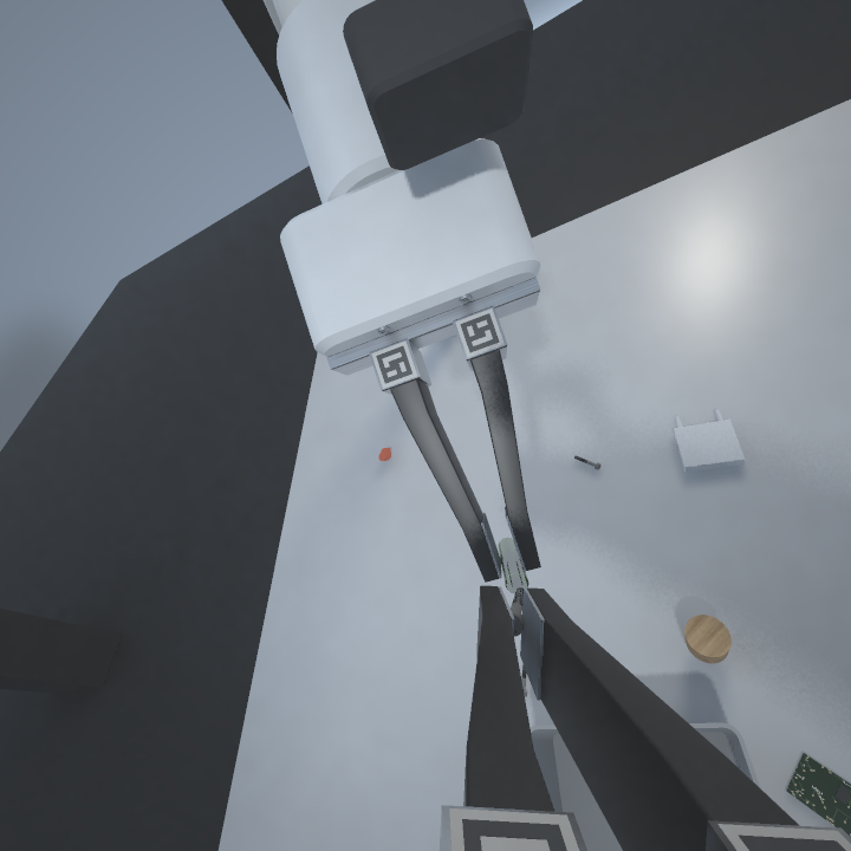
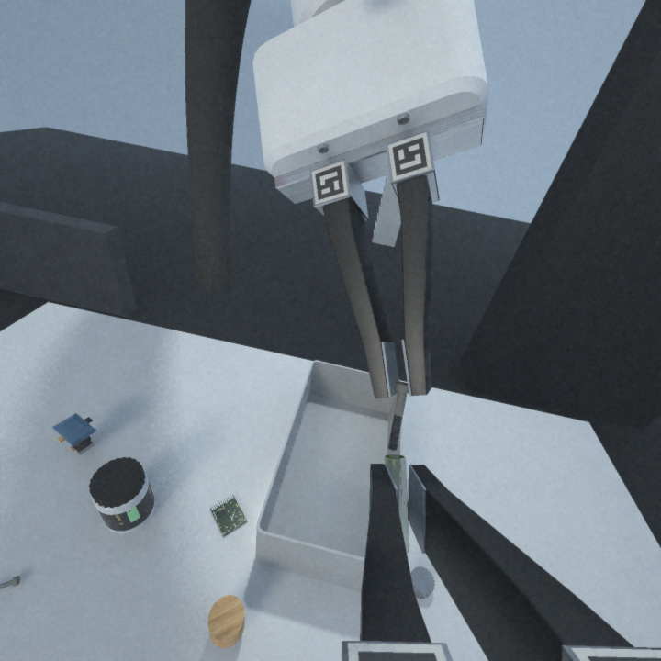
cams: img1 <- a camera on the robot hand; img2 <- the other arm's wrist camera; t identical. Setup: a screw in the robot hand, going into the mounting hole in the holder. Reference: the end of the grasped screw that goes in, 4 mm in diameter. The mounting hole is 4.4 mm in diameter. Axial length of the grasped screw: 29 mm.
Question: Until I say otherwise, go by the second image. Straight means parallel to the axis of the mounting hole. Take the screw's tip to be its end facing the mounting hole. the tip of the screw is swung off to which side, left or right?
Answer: left
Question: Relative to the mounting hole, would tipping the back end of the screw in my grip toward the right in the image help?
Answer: No
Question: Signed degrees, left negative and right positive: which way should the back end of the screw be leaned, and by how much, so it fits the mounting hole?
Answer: -12°
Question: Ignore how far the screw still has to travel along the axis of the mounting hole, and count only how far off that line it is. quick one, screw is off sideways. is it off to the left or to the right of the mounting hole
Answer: to the left
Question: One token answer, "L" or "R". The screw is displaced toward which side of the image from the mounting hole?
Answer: L
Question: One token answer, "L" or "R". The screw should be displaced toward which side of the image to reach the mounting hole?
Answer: R
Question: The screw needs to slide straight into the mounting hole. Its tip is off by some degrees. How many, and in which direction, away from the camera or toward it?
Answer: 9 degrees, away from the camera.
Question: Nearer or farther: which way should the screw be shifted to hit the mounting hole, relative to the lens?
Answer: Nearer
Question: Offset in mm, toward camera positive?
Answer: -2.1 mm
